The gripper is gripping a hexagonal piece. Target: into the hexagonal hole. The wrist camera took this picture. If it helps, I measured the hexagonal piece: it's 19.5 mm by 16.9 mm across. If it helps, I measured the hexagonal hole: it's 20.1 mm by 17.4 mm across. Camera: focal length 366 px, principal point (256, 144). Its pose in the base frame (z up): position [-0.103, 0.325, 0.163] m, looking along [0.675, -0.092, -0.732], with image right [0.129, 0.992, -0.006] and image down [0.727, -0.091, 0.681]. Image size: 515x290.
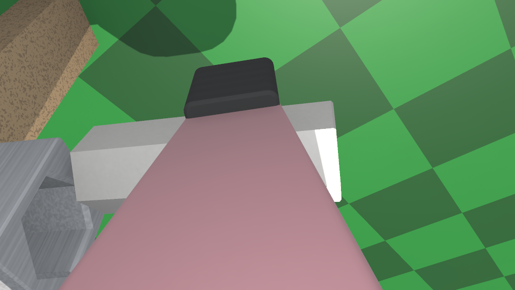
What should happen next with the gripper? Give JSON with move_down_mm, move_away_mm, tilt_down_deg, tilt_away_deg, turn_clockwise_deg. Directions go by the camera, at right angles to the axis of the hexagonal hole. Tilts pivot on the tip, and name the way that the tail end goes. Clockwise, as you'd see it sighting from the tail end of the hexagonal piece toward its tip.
{"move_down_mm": 10.5, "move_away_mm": -8.6, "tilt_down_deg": -1, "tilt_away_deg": 6, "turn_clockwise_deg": -9}
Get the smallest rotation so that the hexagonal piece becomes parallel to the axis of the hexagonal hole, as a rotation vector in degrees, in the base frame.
[-5, 0, -4]
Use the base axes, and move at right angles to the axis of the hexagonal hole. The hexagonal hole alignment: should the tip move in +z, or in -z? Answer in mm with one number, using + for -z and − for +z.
-13.6
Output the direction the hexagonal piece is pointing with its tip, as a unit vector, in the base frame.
[0.07, -0.99, -0.09]
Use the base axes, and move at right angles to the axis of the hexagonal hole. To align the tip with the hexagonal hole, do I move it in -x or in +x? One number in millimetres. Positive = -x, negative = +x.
-0.5
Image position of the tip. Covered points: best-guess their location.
(98, 170)
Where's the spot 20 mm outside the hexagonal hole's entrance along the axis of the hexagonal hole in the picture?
(162, 217)
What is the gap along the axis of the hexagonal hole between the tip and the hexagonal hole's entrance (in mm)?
2.9 mm
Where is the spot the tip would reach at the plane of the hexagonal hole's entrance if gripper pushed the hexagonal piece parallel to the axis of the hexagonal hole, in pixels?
(85, 171)
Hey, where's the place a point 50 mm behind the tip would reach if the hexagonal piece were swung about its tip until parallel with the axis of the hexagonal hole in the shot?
(327, 150)
